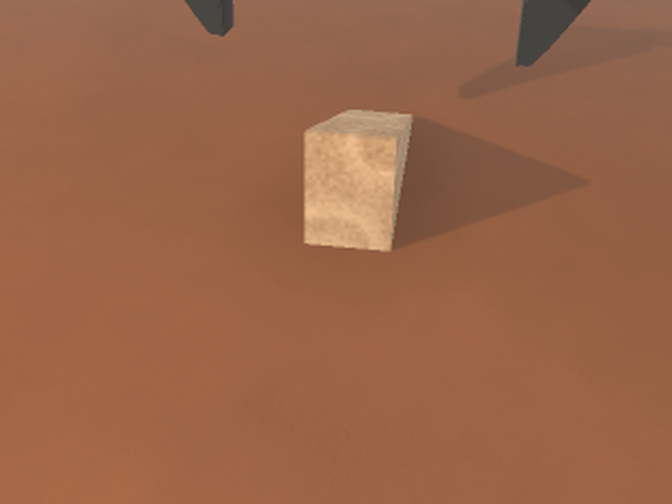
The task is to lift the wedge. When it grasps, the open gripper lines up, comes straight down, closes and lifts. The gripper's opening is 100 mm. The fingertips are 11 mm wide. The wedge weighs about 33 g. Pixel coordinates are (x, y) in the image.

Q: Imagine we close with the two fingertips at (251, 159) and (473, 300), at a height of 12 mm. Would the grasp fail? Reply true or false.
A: true
